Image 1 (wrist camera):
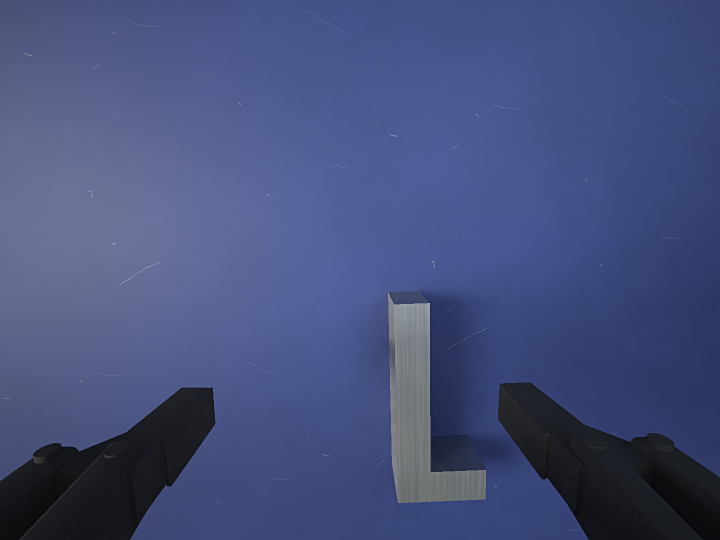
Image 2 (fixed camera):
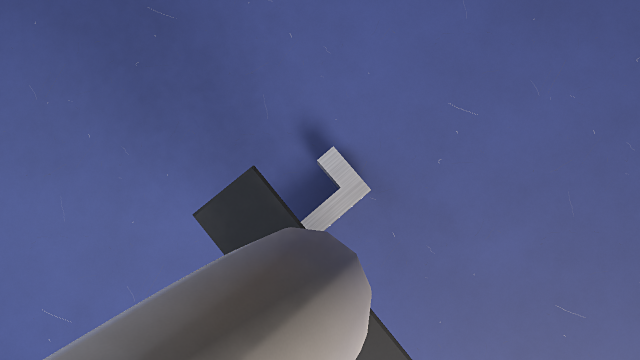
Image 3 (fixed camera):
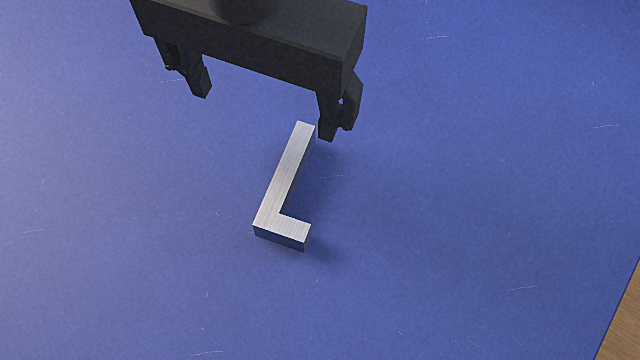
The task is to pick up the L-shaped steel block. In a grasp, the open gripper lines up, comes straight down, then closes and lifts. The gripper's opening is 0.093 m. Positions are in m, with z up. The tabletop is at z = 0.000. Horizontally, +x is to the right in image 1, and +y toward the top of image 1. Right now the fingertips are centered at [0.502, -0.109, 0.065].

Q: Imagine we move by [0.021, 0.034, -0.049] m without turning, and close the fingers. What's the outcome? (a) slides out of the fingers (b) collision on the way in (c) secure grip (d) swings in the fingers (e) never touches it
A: e

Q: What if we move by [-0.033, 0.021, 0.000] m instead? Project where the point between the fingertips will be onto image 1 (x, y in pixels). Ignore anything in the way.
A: [254, 343]

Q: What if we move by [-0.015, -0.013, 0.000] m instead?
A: [313, 440]

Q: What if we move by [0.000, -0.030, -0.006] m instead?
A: [357, 472]

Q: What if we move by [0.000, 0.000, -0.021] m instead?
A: [356, 374]
